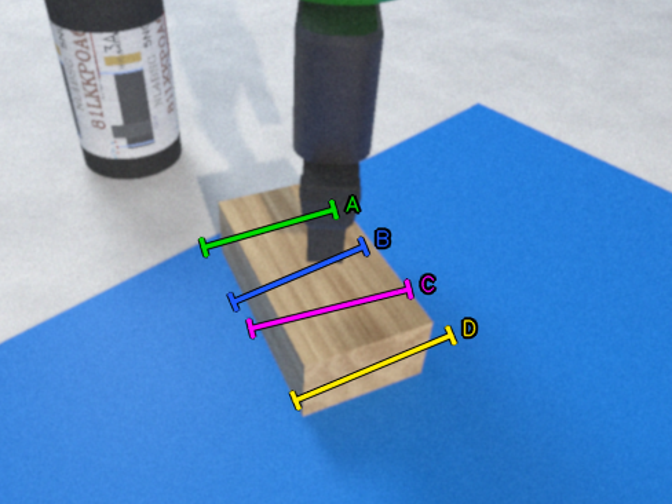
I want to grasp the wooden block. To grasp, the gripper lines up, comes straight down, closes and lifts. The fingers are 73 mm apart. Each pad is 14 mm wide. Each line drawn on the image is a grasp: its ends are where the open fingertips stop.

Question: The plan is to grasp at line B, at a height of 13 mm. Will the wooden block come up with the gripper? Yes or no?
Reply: Yes
